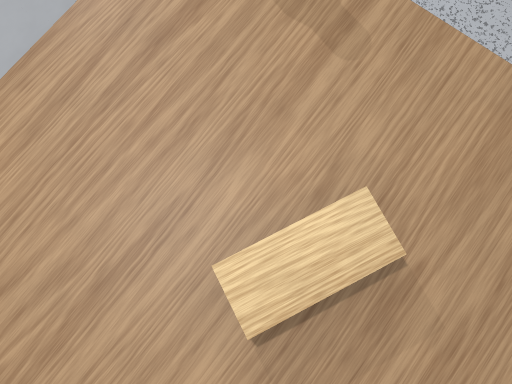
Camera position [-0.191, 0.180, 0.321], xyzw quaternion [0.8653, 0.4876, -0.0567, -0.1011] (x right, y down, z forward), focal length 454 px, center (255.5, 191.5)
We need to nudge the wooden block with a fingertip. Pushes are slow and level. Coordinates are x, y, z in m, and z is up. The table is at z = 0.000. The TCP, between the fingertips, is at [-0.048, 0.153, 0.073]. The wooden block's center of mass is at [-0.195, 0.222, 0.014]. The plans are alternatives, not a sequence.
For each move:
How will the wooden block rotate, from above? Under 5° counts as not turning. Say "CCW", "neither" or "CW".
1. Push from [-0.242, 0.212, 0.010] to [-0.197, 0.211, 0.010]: CCW
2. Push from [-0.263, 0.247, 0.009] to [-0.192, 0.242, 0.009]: CW
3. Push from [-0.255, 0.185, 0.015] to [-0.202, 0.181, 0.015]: CCW
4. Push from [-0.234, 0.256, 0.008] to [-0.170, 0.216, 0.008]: CW
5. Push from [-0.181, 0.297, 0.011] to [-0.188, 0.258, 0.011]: neither
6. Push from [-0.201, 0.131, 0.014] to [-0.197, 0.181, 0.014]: neither
